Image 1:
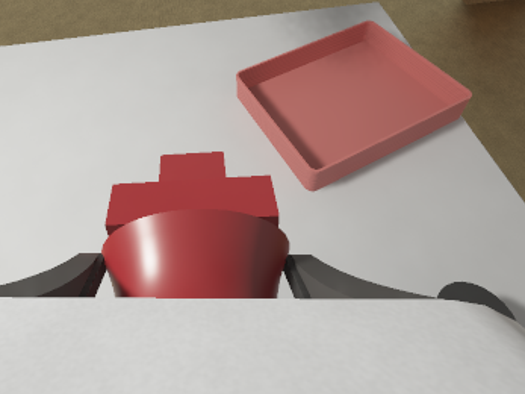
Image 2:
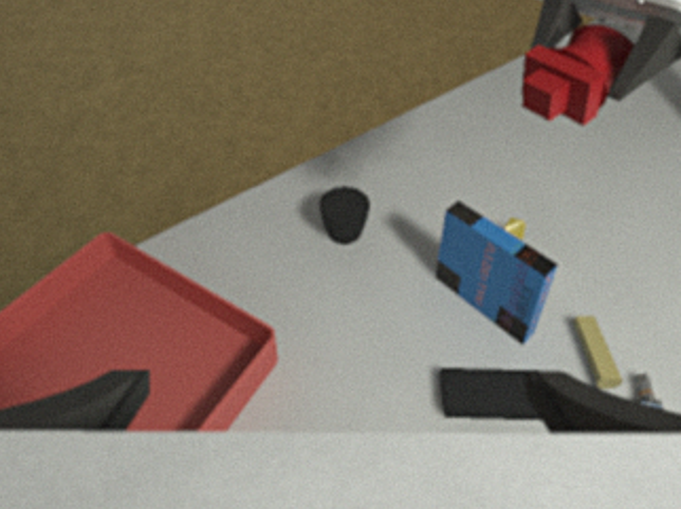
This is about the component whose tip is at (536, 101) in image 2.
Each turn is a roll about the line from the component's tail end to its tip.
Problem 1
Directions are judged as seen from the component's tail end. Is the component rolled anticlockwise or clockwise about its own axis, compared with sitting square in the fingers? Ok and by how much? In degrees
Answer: 4° anticlockwise
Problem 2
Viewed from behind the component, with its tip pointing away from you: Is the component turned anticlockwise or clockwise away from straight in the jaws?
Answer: anticlockwise
